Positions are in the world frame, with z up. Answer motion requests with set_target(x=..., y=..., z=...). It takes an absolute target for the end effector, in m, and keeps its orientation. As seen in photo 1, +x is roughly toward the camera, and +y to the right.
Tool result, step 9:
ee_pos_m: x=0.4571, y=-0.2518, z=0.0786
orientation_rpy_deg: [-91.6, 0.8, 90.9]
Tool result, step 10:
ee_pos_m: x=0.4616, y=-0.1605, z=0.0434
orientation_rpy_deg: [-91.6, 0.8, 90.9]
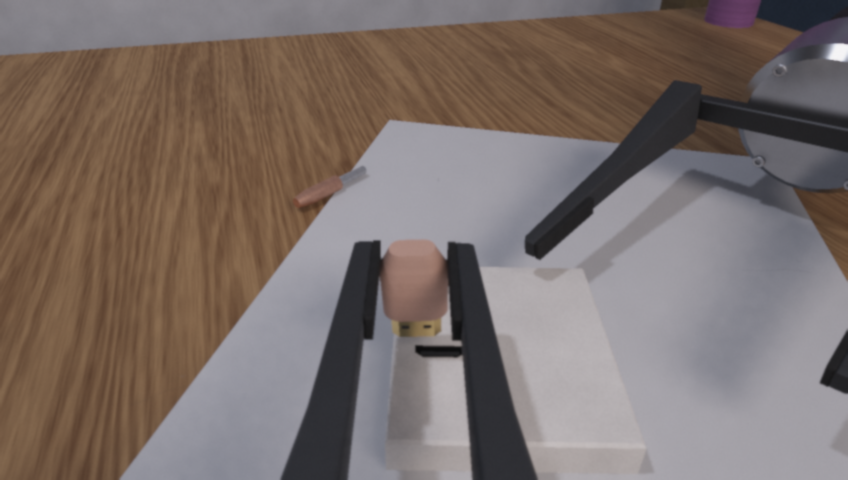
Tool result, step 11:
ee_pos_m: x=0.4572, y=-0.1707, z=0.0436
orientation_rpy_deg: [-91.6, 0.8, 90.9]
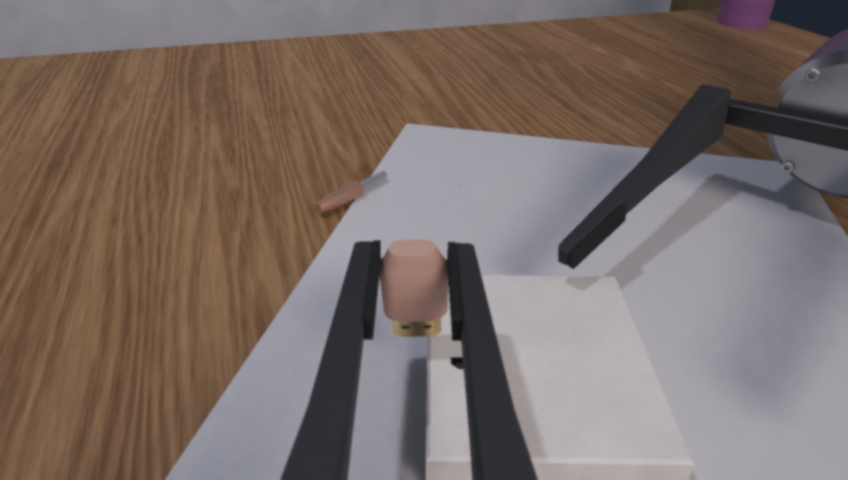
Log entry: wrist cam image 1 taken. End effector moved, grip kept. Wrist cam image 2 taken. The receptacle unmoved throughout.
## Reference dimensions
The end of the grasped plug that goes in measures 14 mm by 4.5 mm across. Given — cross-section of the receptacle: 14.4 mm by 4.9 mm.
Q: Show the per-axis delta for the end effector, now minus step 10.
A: x=-0.0044, y=-0.0102, z=0.0002
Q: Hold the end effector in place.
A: set_target(x=0.4572, y=-0.1707, z=0.0436)
